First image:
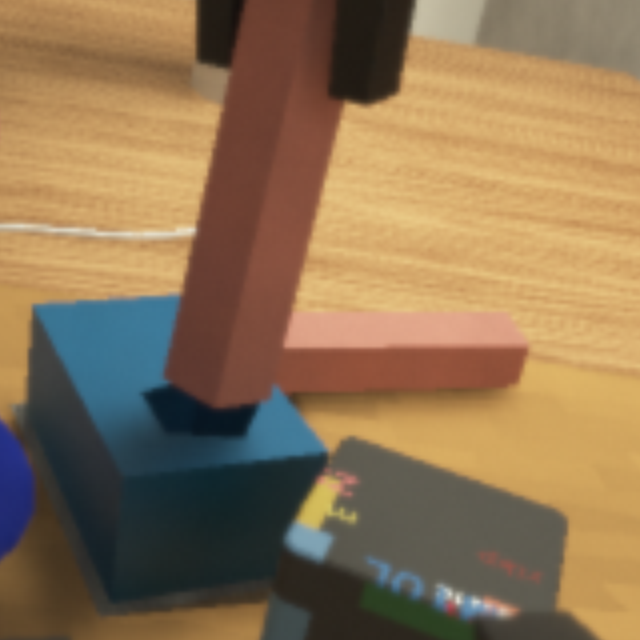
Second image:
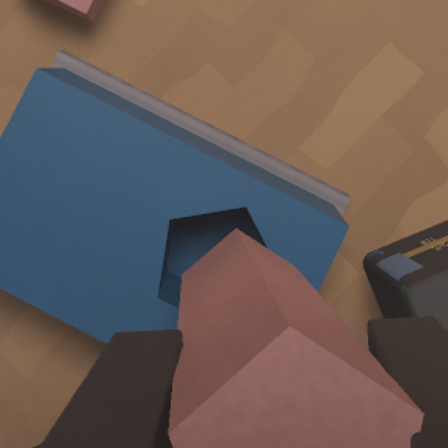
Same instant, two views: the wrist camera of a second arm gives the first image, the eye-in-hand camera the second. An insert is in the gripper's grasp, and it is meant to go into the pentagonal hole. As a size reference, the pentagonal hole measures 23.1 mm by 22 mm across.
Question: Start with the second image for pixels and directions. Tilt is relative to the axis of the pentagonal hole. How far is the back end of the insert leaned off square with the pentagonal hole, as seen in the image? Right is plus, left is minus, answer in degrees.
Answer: 3°
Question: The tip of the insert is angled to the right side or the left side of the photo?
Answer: It is angled to the left side.
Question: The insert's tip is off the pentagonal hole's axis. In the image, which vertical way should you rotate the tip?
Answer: Up
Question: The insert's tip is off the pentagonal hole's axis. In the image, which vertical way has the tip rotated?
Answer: Down
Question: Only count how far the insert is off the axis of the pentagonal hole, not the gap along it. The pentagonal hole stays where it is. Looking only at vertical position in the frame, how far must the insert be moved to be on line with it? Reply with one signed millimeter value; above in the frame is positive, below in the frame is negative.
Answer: +2.0 mm
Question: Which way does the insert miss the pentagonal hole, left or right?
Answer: right
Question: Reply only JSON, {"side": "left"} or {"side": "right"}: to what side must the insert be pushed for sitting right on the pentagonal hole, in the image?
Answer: {"side": "left"}
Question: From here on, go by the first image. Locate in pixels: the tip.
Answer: [216, 381]
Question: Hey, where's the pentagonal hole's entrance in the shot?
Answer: [202, 407]
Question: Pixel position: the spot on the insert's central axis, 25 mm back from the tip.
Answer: [246, 254]
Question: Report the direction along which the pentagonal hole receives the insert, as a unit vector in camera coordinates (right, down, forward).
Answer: [-0.11, 0.94, 0.32]
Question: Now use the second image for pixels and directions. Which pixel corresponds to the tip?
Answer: [240, 289]
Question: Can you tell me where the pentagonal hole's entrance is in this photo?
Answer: [216, 266]
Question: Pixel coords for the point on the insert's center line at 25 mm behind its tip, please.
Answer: [249, 317]
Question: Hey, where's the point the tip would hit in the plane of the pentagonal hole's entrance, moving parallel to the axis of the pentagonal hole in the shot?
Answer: [239, 278]
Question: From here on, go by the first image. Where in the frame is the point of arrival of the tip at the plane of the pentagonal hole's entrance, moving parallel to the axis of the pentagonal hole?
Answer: [211, 420]
